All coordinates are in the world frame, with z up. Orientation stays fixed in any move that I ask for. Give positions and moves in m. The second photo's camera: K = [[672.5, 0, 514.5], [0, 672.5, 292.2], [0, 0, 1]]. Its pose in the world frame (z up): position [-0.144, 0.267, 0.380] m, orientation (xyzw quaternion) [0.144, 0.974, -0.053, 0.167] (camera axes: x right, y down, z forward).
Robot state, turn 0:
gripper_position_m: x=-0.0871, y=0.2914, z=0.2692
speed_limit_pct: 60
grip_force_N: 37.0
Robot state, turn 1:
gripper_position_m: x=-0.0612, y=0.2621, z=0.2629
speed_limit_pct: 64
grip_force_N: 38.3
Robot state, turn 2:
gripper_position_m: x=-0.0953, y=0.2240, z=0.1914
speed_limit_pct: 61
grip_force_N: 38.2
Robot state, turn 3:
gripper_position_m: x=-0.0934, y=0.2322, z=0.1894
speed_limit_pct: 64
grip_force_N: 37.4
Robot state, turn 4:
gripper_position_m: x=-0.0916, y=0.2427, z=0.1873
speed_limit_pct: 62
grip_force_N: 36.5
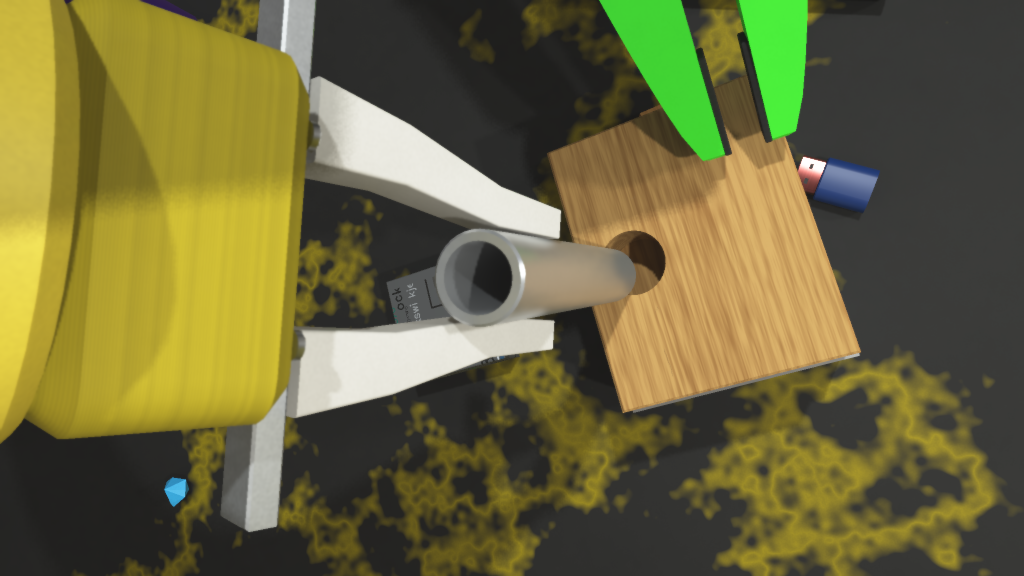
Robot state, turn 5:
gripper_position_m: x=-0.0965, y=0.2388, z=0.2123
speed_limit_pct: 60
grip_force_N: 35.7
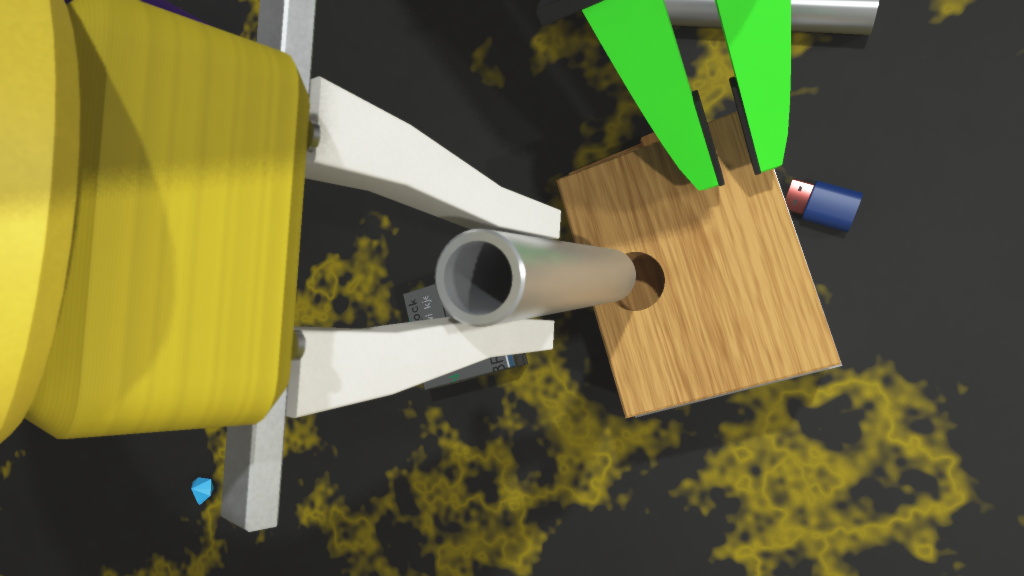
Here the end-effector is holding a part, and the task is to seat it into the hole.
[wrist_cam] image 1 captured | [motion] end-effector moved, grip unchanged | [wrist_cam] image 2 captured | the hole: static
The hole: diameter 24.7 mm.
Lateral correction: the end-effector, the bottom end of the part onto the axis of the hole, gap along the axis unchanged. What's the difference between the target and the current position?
x=-0.0046, y=0.0017, z=0.0000
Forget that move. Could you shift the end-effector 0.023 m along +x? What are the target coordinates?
x=-0.0735, y=0.2388, z=0.2123
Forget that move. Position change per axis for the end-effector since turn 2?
x=-0.0012, y=0.0148, z=0.0209
